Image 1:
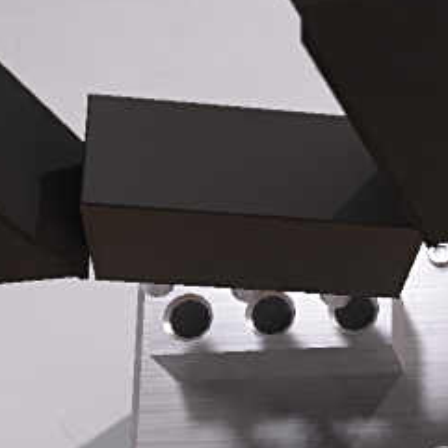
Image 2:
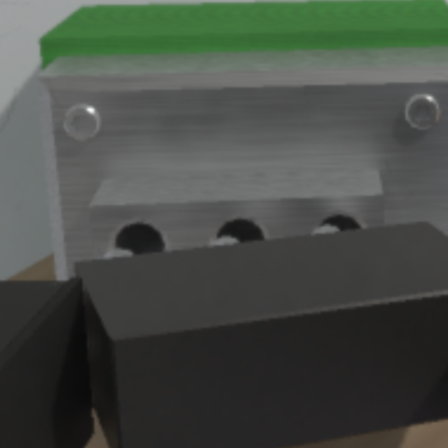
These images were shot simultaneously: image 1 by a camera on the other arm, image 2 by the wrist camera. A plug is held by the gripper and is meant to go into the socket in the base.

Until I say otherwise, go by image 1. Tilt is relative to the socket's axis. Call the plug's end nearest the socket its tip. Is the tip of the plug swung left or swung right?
It's swung left.
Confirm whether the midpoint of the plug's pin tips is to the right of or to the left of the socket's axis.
left
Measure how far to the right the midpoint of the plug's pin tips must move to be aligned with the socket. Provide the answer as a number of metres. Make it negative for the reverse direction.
+0.0012
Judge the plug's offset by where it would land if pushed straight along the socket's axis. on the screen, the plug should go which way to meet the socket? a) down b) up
a
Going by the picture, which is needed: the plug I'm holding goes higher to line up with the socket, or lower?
lower
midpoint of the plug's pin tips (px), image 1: (247, 286)
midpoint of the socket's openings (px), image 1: (270, 313)
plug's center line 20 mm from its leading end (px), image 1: (253, 228)
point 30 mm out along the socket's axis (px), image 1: (211, 228)
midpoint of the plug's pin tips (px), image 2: (225, 256)
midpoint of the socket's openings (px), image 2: (240, 243)
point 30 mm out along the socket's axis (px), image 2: (225, 330)
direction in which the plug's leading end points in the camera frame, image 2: [-0.39, -0.26, 0.88]
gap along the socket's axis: 0.0082 m
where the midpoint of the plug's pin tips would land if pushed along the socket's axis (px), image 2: (229, 236)
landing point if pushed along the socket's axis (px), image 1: (262, 307)
